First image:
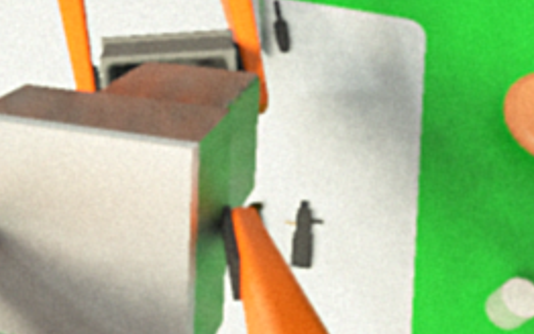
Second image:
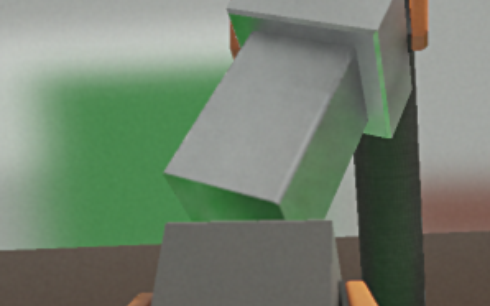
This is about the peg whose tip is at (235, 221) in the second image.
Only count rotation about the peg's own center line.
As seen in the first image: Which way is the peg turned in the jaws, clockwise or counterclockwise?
clockwise
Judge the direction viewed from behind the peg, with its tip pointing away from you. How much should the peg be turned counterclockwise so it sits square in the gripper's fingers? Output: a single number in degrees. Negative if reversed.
+3
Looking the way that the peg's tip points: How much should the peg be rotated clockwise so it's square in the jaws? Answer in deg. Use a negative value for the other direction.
-3
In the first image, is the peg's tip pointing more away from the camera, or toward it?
away
